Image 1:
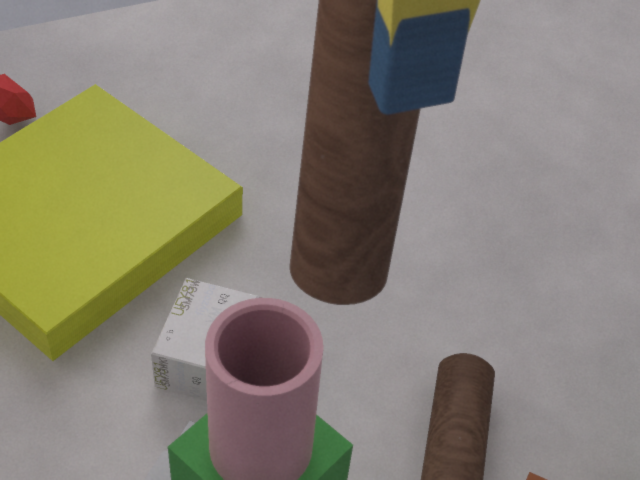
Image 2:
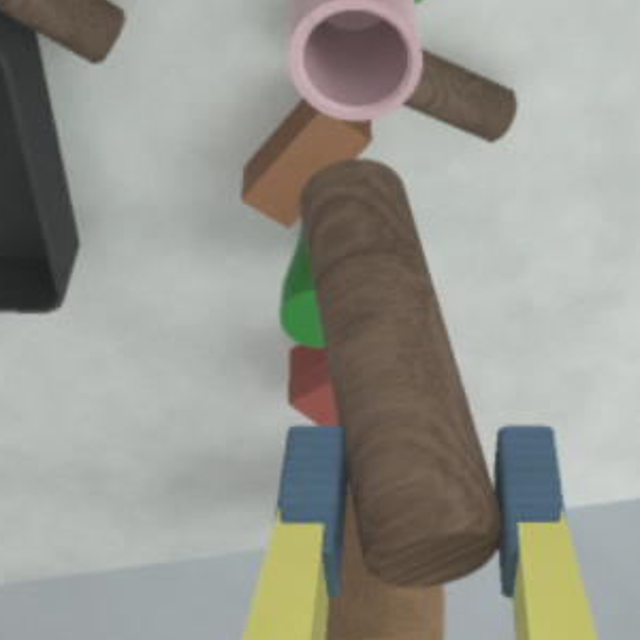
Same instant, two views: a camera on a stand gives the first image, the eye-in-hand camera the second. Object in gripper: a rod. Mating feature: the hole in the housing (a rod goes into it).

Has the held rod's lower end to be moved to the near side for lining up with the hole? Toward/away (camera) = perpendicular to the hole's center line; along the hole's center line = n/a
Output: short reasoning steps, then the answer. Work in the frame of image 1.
Image 1: tip at (337, 276), hole at (264, 344)
Image 2: tip at (351, 194), hole at (355, 62)
Let g be the gap along the axis, d the offset away from image 1's camera, and s the offset to the right in image 1
s ≈ 15.3 mm
In image 1 it looks 15.2 mm out along the axis: 0.57 g + 0.82 d - 0.05 s = 15.2
In image 2 it looks -2.2 mm across the axis (right is positive): 0.95 d - 0.31 s = -2.2
Solving: g = 24.2 mm, d = 2.7 mm
Answer: yes
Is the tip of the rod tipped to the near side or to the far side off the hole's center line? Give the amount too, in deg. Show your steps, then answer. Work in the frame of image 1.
Tip at (337, 276)
50 mm back along its center line: (367, 81)
If it were straight, that would be at (357, 105)
The difference has a component of 27.1 px to the far side
At about 3.62 px/mm, that's 27.1 / 3.62 = 7.5 mm
Its back end leans asin(7.5 / 50) = 9° that way, so its tip points to the near side
Answer: near side, 9°
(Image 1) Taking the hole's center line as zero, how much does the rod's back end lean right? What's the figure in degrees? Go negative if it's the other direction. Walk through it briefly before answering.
Tip at (337, 276)
50 mm back along its center line: (367, 81)
If it were straight, that would be at (357, 105)
The difference has a component of 9.2 px right
At about 5.43 px/mm, that's 9.2 / 5.43 = 1.7 mm
Its back end leans asin(1.7 / 50) = 2° that way, so its tip points left
Answer: 2
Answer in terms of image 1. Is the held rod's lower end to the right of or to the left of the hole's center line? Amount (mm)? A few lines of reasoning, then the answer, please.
Tip at (337, 276), hole at (264, 344)
Gap along the axis ≈ 24.0 mm
Pushed straight in, it lands at (330, 340)
Its miss has a component of 65.4 px right
Scale that way ≈ 4.26 px/mm
Offset = 65.4 / 4.26 = 15.4 mm
Answer: right, 15.4 mm
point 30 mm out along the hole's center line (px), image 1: (267, 263)
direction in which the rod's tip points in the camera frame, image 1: [-0.10, 0.75, 0.65]
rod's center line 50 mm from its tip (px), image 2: (398, 394)
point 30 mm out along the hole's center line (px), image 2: (360, 146)
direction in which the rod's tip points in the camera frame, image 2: [-0.22, -0.77, 0.60]
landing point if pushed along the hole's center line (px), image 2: (348, 127)
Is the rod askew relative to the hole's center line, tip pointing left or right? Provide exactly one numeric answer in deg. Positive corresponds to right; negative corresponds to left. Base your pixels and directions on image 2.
-8
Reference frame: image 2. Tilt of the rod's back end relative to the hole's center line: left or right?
right
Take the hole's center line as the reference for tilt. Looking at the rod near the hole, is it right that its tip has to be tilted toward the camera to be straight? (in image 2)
No
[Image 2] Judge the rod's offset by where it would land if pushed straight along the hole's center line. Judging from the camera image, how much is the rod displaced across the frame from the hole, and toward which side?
2.1 mm toward the left
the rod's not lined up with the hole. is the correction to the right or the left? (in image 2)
to the right
